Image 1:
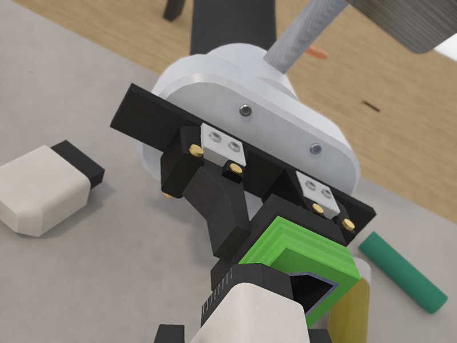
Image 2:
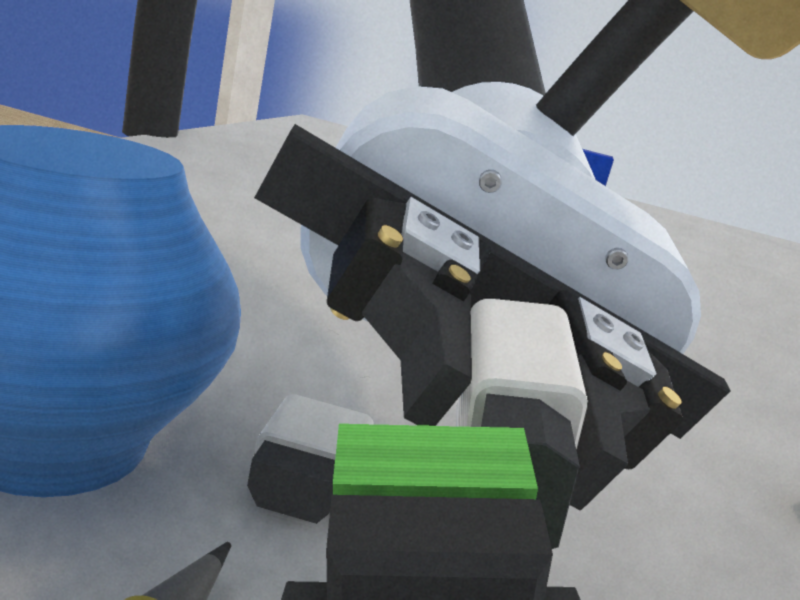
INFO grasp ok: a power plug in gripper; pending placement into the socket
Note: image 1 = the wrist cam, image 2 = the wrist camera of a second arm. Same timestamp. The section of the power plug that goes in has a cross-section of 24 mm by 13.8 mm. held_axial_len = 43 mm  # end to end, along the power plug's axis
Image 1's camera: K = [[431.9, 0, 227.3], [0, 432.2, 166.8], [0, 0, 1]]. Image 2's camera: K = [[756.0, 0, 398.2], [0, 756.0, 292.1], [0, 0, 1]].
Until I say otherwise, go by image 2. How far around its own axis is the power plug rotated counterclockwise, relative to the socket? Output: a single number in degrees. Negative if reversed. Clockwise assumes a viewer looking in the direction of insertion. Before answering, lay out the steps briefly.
Across its leading end, its midline runs from (477, 499) to (569, 509)
Matched to the socket, that would run from (477, 500) to (569, 507)
So it's rolled about 2° counterclockwise
Answer: 2
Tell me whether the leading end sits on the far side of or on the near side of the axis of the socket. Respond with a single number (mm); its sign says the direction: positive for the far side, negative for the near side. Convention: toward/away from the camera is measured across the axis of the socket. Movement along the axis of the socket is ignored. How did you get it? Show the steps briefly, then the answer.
Image 2: leading end at (523, 504), socket at (424, 518)
Image 1: leading end at (241, 294), socket at (285, 304)
Let g be the gap along the axis, d the offset away from image 2's camera, and s the offset to the right in image 2
s ≈ 14.9 mm
In image 2 it looks 1.4 mm out along the axis: 0.72 g - 0.69 d + 0.06 s = 1.4
In image 1 it looks -4.5 mm out along the axis: 0.78 g + 0.37 d - 0.51 s = -4.5
Solving: g = 2.9 mm, d = 2.3 mm
Answer: 2.3
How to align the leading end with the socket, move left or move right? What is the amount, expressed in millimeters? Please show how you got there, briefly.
Leading end at (523, 504), socket at (424, 518)
Gap along the axis ≈ 2.9 mm
Pushed straight in, it lands at (526, 518)
Its miss has a component of 100.7 px right
Scale that way ≈ 6.78 px/mm
Offset = 100.7 / 6.78 = 14.9 mm
Answer: left, 14.9 mm
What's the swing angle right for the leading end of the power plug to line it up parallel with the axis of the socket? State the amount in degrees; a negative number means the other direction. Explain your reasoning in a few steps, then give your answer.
Leading end at (523, 504)
30 mm back along its center line: (511, 386)
If it were straight, that would be at (499, 386)
The difference has a component of 12.5 px right
At about 5.41 px/mm, that's 12.5 / 5.41 = 2.3 mm
Its tail end leans asin(2.3 / 30) = 4° that way, so its leading end points left
Answer: 4
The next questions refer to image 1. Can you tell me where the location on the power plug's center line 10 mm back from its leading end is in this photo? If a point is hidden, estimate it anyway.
(242, 326)
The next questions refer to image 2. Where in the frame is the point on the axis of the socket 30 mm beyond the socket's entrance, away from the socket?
(419, 395)
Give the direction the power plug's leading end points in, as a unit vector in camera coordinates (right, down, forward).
[-0.07, 0.48, -0.87]
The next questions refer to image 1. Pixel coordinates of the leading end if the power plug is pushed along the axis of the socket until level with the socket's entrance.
(240, 286)
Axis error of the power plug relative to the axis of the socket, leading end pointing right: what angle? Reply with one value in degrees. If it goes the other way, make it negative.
3
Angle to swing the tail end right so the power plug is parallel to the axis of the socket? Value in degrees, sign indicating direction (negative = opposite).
3
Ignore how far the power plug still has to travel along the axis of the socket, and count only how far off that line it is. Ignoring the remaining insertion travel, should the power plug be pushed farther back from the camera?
Yes.
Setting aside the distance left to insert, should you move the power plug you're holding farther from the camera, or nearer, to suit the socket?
Farther
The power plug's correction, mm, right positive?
11.1 mm
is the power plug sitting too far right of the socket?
no
